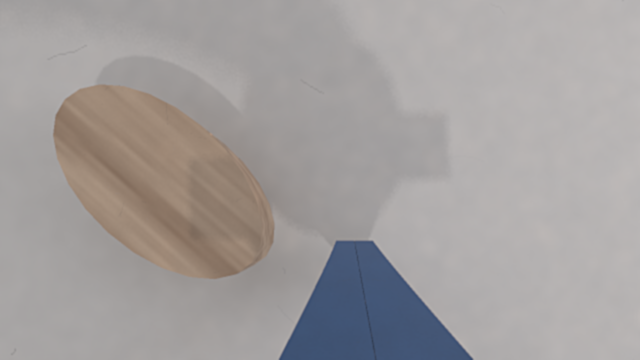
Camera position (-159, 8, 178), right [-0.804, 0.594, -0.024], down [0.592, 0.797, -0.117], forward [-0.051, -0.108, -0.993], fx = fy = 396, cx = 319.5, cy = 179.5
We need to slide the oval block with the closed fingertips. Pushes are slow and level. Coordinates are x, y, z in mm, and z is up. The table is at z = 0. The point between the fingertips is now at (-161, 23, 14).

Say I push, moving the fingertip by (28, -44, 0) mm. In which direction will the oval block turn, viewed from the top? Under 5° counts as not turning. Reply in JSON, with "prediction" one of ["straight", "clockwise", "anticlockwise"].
{"prediction": "straight"}

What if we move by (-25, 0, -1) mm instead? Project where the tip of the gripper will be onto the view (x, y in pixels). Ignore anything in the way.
(402, 218)

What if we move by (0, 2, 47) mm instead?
(368, 272)
